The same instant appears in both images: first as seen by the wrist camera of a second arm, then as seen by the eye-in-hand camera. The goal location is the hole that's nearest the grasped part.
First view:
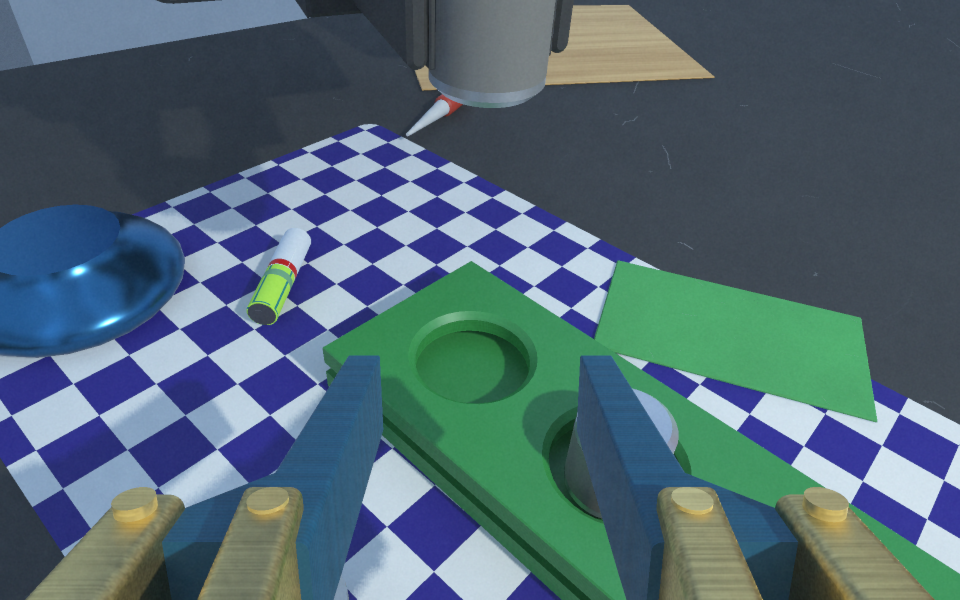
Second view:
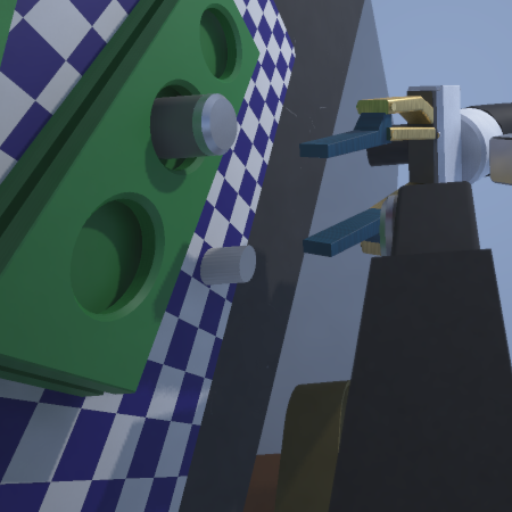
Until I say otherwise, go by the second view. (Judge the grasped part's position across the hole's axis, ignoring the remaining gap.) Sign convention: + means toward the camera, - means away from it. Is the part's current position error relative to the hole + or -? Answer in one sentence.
The error is -.

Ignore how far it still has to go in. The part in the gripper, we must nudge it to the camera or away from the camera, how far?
To the camera, 1.8 mm.
